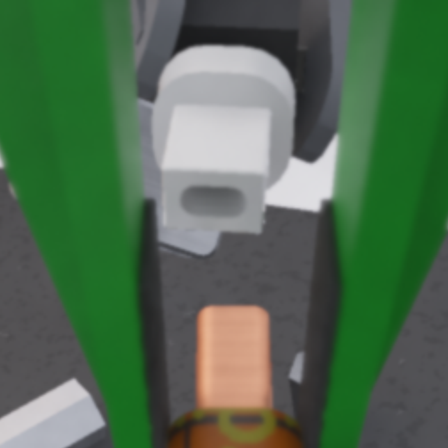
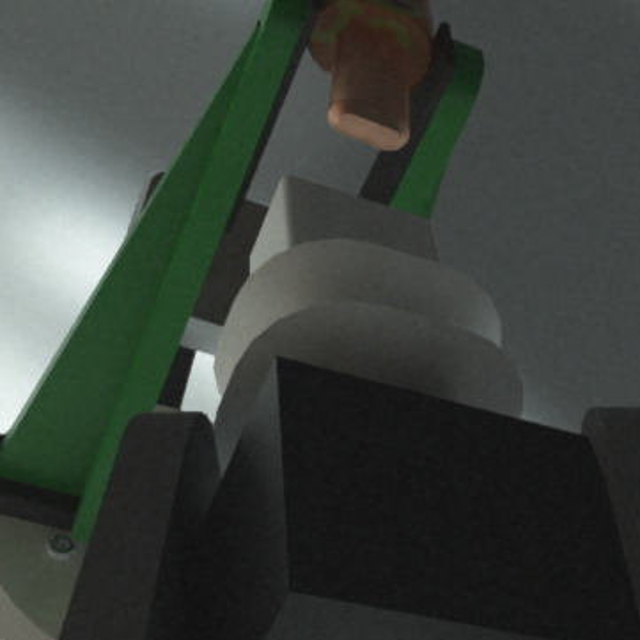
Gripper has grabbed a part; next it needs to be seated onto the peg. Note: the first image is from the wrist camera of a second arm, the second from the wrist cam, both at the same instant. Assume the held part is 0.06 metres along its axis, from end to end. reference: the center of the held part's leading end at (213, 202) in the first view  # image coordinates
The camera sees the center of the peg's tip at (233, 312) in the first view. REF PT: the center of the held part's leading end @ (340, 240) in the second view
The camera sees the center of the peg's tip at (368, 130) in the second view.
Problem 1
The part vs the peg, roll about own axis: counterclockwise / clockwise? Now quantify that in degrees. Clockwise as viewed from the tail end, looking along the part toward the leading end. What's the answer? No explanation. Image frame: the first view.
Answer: 0°
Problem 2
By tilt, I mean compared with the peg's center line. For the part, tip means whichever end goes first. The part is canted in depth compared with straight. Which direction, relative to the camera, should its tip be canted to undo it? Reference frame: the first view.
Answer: Away from the camera
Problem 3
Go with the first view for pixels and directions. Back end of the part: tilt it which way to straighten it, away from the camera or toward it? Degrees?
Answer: Toward the camera, 7°
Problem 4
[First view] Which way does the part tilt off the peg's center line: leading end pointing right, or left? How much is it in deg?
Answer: left, 4°
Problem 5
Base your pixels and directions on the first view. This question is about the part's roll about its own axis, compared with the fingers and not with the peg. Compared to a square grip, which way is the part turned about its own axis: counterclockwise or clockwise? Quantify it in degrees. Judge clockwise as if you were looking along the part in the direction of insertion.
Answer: clockwise, 24°
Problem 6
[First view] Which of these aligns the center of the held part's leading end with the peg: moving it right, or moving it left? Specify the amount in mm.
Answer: right, 3.0 mm
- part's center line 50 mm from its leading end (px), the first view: (233, 61)
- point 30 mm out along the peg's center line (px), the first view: (231, 182)
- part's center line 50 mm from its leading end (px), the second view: (399, 610)
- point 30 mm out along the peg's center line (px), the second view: (365, 278)
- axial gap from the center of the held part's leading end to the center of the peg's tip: 25.0 mm
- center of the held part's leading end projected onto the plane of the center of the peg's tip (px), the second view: (346, 121)
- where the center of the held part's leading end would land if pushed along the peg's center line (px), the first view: (212, 313)
